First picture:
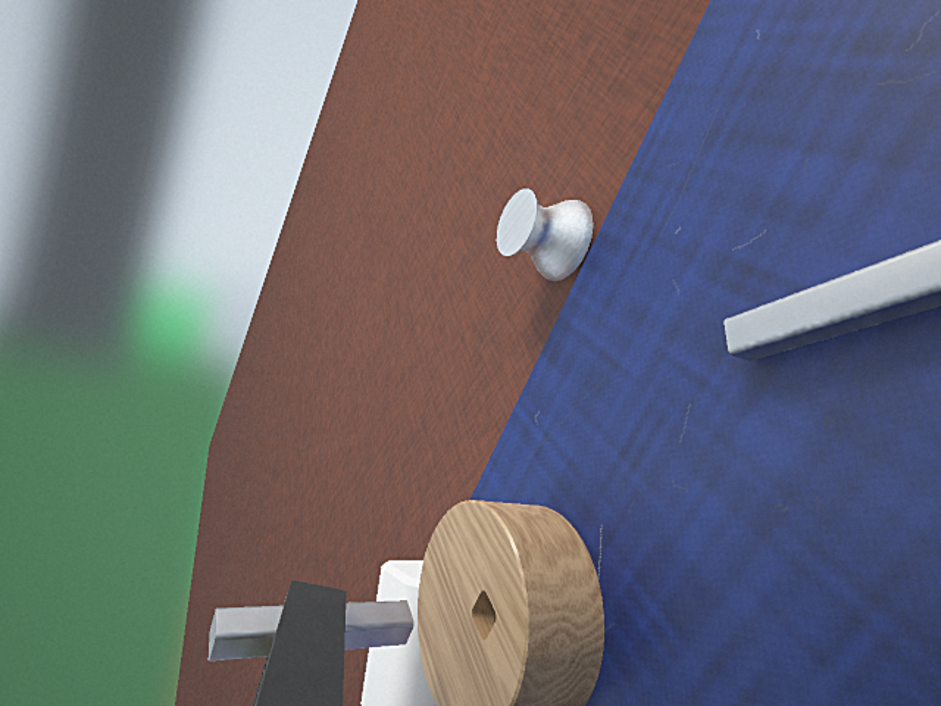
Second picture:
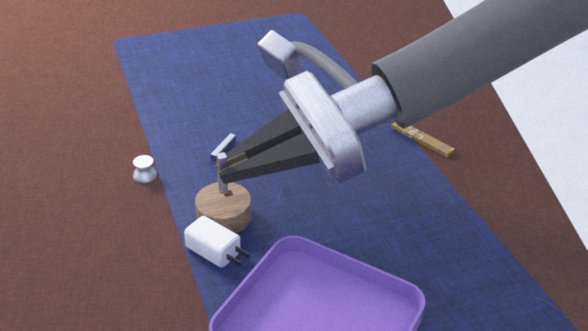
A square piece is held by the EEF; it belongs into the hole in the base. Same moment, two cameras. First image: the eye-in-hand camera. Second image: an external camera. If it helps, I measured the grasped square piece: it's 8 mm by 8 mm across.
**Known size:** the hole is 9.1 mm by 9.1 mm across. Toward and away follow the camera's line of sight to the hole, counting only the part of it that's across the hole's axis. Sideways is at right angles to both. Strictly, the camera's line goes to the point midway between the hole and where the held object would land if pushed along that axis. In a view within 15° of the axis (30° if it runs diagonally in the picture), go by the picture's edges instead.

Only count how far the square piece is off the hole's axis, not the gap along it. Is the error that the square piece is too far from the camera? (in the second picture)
No
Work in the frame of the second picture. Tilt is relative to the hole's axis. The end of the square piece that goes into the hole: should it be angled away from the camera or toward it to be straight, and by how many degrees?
Toward the camera, 2°
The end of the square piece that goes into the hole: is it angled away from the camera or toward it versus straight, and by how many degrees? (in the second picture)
Away from the camera, 2°
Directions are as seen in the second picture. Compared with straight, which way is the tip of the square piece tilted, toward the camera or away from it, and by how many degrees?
Away from the camera, 2°
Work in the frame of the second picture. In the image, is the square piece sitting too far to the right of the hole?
No
